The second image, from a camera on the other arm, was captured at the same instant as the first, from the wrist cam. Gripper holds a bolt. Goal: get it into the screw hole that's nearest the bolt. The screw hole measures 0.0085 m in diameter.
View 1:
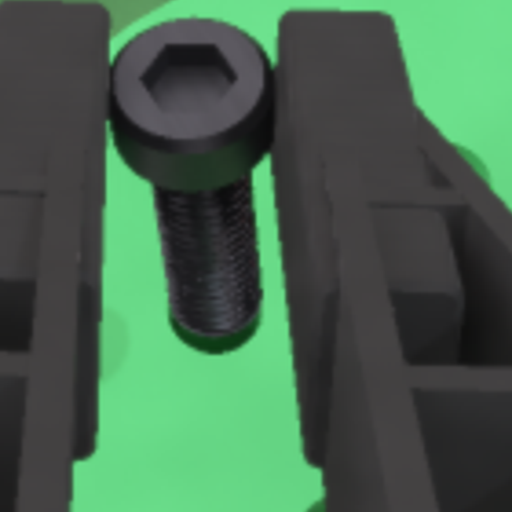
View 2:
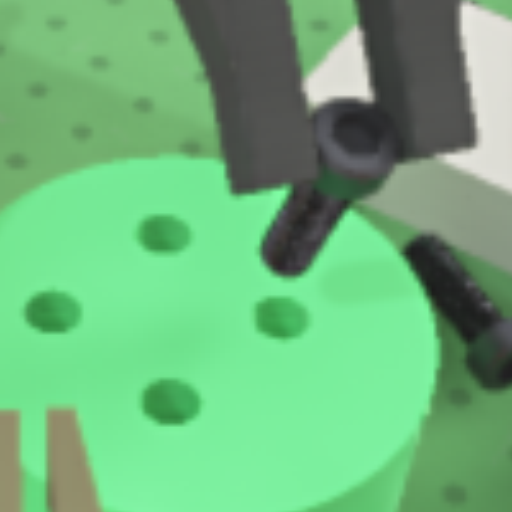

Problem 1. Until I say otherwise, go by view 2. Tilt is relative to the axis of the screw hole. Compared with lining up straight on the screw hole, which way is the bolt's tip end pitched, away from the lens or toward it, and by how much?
Away from the lens, 13°

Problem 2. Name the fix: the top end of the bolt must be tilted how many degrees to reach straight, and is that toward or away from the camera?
13 degrees away from the camera

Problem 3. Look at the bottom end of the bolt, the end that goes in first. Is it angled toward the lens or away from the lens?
away

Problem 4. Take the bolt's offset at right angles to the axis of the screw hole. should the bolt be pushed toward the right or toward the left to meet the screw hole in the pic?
toward the right

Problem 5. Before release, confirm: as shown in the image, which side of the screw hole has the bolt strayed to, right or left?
Left

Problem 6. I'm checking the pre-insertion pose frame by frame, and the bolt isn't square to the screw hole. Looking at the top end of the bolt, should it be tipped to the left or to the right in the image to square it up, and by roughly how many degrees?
To the left, about 12°

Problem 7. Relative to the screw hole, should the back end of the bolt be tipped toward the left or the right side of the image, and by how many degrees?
Toward the left side, 12 degrees

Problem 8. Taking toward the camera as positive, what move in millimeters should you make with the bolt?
1.8 mm

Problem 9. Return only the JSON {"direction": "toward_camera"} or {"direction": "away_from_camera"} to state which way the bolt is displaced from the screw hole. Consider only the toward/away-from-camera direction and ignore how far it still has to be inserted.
{"direction": "away_from_camera"}
